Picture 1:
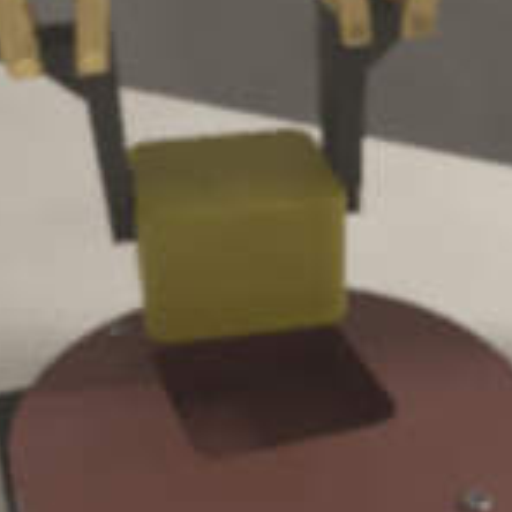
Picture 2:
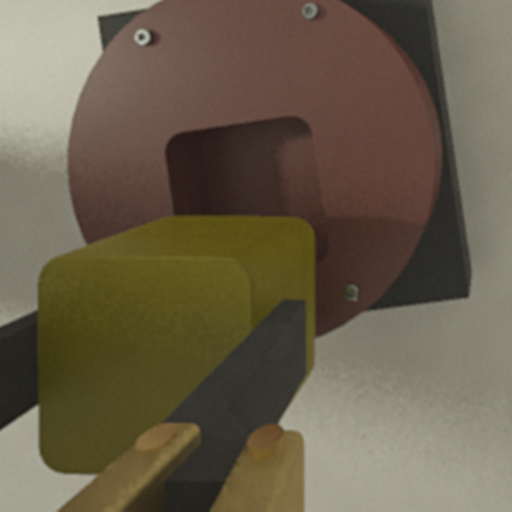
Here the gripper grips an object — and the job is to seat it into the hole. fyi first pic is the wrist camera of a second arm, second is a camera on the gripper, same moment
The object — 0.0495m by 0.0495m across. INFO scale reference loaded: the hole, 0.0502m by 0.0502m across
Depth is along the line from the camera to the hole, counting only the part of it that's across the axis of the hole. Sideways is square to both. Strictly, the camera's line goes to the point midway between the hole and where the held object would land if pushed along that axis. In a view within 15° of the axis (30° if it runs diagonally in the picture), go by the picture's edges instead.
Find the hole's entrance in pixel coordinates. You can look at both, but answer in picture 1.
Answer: [270, 382]

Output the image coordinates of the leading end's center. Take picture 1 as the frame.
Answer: [236, 286]

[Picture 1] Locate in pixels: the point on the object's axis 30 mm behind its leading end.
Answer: [231, 181]

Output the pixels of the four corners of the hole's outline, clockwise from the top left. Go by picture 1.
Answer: [147, 349], [328, 314], [406, 417], [198, 465]

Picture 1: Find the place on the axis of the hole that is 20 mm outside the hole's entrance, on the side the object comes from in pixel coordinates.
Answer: [268, 311]

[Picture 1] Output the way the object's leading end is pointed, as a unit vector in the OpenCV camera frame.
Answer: [0.02, 0.90, 0.43]

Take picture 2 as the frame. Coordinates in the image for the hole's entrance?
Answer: [246, 198]

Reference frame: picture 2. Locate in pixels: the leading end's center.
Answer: [234, 297]

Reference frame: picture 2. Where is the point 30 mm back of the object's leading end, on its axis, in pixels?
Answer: [155, 358]

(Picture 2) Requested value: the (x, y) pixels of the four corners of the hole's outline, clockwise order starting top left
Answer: [161, 134], [309, 112], [331, 263], [183, 283]

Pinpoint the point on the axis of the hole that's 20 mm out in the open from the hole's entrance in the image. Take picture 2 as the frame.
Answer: [205, 215]

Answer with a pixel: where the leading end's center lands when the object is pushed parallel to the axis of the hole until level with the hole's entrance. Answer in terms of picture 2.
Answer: [257, 279]

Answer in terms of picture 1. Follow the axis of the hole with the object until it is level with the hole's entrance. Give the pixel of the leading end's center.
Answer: [237, 327]

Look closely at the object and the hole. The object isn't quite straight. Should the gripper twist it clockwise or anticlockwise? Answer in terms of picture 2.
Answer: anticlockwise

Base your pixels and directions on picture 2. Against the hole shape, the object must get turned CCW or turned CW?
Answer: CCW

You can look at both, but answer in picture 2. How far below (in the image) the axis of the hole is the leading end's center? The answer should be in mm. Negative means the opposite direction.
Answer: 25.1

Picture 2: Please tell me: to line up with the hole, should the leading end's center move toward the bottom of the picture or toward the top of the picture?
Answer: Up

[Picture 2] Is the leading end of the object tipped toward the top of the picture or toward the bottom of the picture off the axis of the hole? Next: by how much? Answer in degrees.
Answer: 0.0 deg
